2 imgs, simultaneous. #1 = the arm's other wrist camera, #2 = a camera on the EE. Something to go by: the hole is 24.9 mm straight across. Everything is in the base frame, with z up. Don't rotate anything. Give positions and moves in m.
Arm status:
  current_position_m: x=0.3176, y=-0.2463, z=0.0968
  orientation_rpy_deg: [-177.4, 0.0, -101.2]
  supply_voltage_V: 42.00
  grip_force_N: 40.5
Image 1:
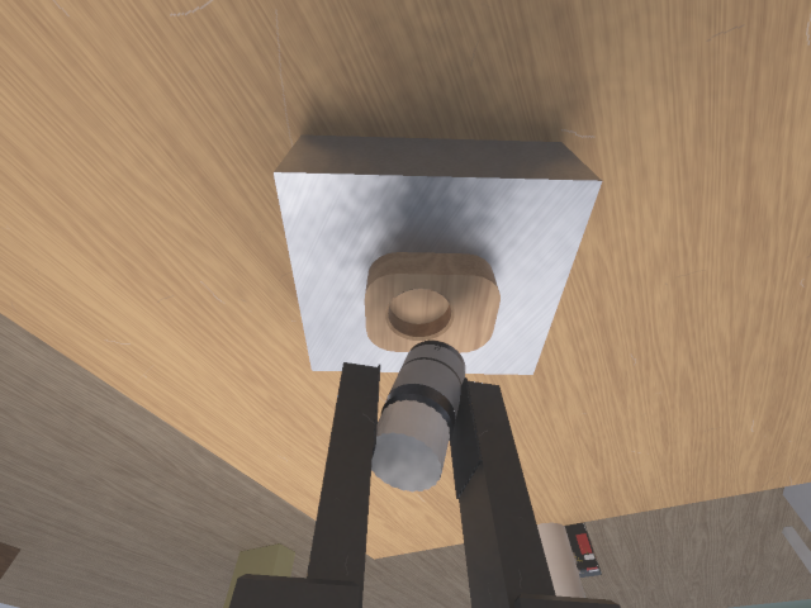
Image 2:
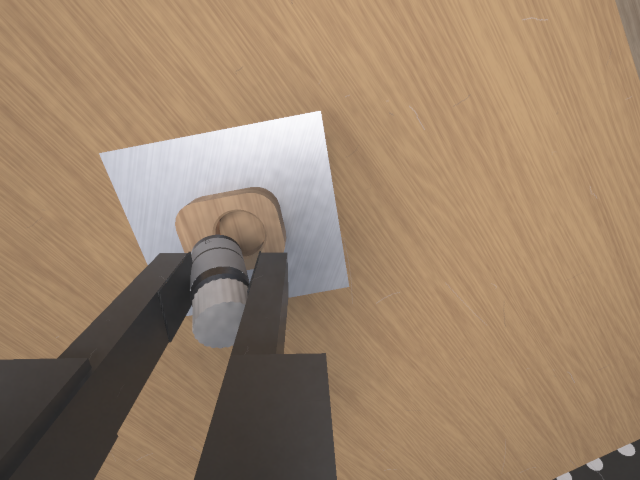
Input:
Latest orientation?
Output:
[-177.4, 0.0, -101.2]
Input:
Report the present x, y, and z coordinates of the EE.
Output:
x=0.3176, y=-0.2463, z=0.0968
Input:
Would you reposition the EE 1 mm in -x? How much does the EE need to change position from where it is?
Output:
x=-0.0010, y=0.0000, z=0.0000
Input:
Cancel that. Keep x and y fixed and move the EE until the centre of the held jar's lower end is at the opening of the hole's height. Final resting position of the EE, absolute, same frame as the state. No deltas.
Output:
x=0.3176, y=-0.2463, z=0.0737
